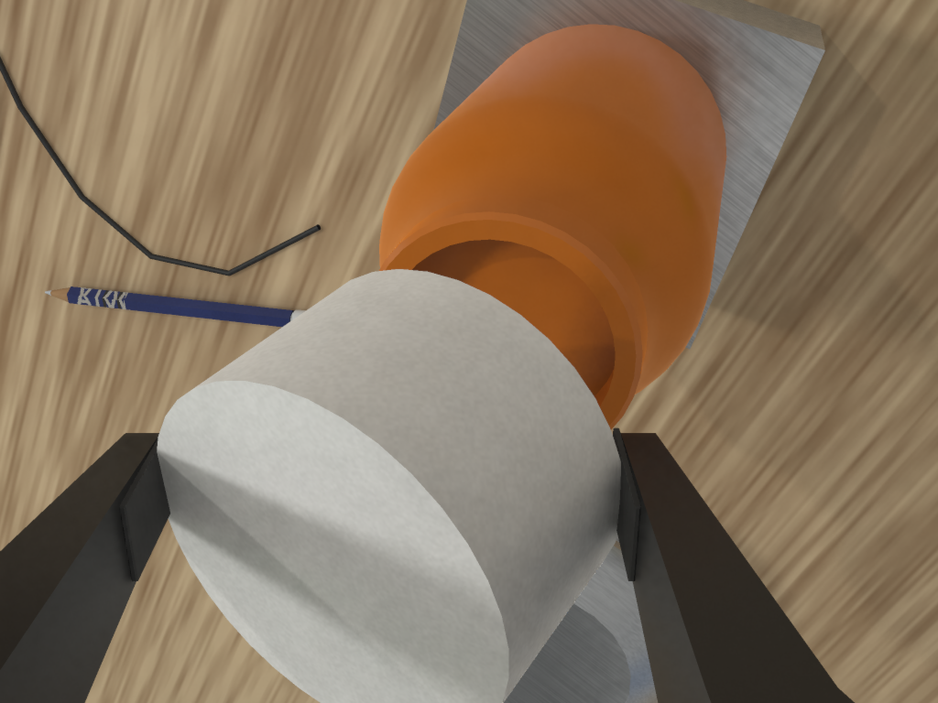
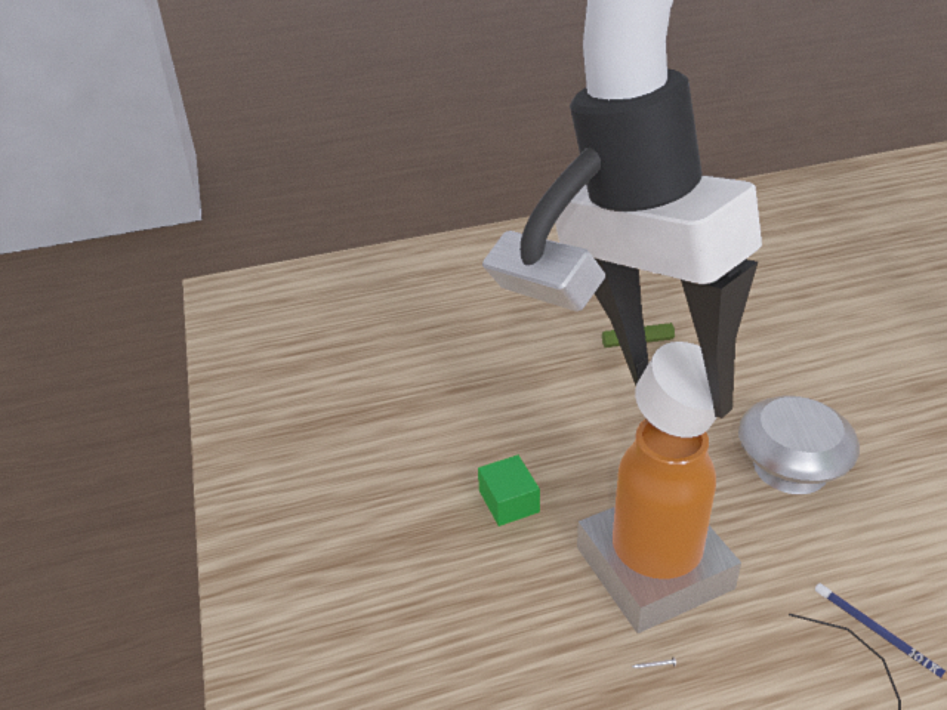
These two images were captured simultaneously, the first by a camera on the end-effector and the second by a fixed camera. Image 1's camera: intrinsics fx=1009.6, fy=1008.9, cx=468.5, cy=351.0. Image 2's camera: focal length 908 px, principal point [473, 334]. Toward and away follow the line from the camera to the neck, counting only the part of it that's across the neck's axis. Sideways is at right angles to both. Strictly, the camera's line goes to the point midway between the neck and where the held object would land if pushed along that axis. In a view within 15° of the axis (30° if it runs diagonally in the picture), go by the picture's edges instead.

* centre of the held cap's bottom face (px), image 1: [452, 440]
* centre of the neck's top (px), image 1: [497, 349]
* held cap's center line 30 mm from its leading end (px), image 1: [324, 566]
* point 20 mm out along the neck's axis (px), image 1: [469, 406]
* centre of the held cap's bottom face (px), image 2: [674, 403]
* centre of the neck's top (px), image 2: [672, 436]
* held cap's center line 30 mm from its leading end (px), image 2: [692, 376]
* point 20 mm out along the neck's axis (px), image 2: [675, 416]
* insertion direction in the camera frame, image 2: [0.04, 0.78, 0.62]
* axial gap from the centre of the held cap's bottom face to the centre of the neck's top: 33 mm
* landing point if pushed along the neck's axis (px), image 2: [669, 437]
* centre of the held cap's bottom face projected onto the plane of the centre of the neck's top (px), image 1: [502, 340]
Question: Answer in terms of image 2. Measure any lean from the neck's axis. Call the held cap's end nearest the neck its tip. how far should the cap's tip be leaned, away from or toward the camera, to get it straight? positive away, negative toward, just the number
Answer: -6.2°
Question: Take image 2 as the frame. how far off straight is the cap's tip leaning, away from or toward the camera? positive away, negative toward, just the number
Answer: +6.2°
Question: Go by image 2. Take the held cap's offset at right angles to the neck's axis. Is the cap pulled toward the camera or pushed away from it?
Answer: pulled
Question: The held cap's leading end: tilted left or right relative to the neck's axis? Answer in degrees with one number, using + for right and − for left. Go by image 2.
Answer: -17.0
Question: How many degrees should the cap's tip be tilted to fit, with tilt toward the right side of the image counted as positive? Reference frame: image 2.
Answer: 17.0°
